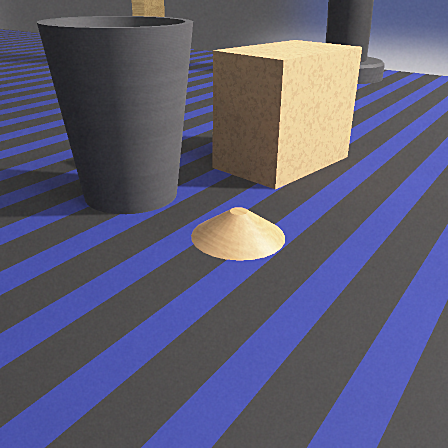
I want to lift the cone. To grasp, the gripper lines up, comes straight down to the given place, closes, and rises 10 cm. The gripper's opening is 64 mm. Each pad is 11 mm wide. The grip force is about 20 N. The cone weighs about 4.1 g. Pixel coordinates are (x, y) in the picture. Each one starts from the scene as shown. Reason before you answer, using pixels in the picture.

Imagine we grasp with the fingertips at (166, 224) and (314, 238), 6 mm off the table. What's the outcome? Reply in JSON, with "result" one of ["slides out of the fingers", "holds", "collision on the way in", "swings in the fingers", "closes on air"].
Way in: clear.
The fingers overlap it by 6 mm from their tips.
They meet a corner or a slope.
That's too steep for friction to hold.
Answer: {"result": "slides out of the fingers"}

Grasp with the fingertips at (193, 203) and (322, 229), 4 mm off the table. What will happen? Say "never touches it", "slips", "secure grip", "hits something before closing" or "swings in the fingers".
Way in: a finger hits the cup at (182, 24).
Answer: hits something before closing
